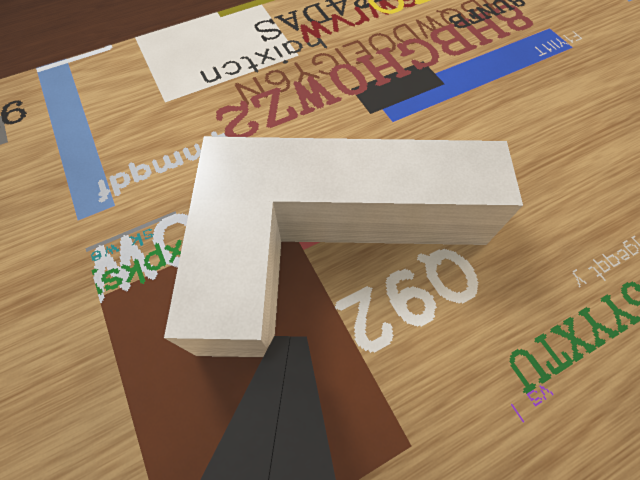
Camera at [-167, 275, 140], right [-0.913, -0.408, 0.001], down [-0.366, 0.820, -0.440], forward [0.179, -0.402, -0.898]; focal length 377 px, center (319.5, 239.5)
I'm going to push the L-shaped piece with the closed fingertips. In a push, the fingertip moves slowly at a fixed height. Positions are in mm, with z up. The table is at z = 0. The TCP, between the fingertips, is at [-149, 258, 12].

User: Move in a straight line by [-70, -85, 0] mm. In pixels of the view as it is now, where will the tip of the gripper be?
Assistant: [549, 219]

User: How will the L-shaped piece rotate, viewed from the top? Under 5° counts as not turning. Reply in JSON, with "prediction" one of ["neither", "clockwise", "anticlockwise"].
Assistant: {"prediction": "neither"}

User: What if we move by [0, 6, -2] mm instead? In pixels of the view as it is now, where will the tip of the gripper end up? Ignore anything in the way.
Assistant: [283, 367]

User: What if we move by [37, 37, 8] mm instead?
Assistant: [117, 408]

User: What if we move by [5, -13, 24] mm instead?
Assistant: [289, 286]
